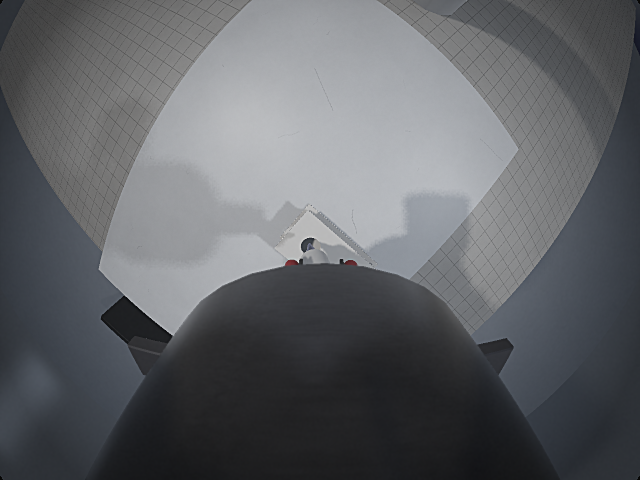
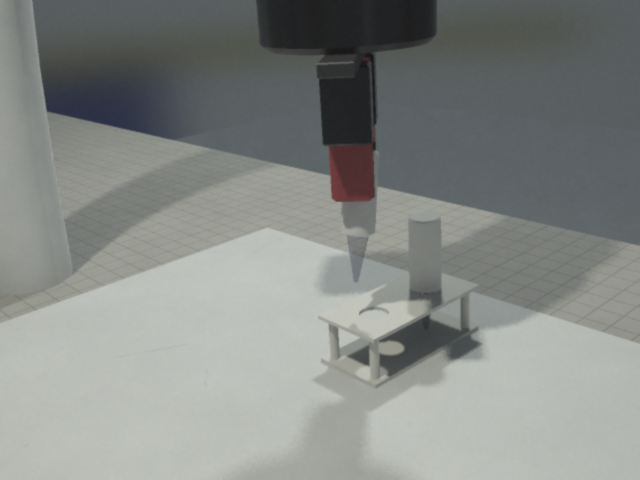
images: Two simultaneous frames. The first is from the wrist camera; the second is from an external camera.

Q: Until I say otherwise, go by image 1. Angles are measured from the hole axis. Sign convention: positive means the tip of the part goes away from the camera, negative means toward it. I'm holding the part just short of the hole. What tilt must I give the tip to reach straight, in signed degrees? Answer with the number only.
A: 3.4

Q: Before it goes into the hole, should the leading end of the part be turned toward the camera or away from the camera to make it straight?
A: away

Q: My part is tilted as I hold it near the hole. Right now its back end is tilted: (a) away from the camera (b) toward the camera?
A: a

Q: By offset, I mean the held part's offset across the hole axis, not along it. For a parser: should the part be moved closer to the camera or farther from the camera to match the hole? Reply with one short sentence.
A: It should be moved farther from the camera.

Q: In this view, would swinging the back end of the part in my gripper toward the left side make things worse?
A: No
